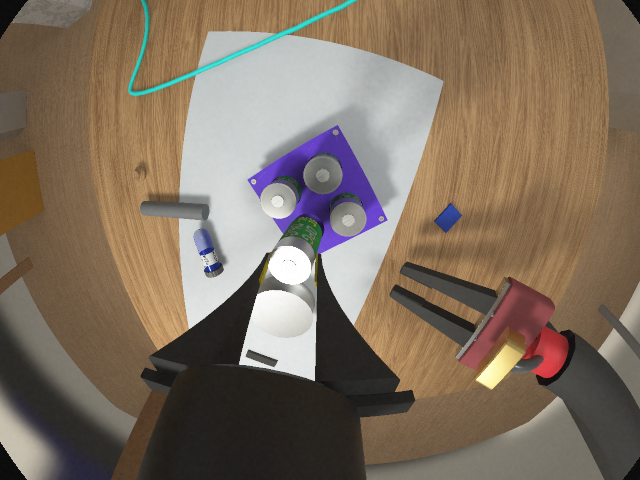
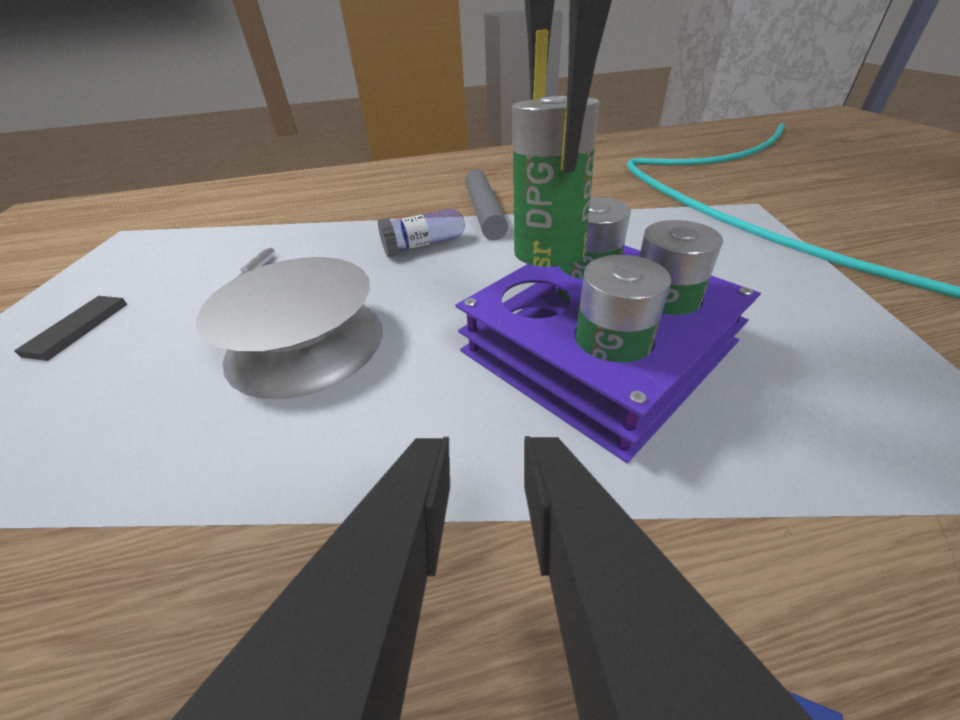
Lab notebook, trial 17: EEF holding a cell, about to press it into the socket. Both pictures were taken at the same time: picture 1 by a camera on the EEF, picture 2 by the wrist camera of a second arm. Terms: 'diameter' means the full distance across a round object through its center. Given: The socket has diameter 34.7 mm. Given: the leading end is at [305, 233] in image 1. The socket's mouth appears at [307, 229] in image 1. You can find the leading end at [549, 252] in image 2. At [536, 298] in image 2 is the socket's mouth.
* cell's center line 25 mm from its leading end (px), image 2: [551, 198]
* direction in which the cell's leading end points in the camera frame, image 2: [0.06, 0.80, 0.60]
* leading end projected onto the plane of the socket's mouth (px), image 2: [546, 295]
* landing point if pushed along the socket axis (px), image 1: [307, 224]
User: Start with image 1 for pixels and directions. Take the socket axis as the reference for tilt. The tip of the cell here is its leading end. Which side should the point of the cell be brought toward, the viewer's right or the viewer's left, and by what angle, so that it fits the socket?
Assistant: The viewer's left, 5°
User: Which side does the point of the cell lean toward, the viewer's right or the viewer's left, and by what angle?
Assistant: The viewer's right, 5°
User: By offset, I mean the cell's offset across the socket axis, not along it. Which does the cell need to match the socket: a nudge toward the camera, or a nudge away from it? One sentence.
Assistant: It needs a nudge away from the camera.
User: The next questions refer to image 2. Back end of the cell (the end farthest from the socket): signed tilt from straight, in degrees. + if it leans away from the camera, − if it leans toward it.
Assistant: 5°
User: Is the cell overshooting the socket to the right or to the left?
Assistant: right
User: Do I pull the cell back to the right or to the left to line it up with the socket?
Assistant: left
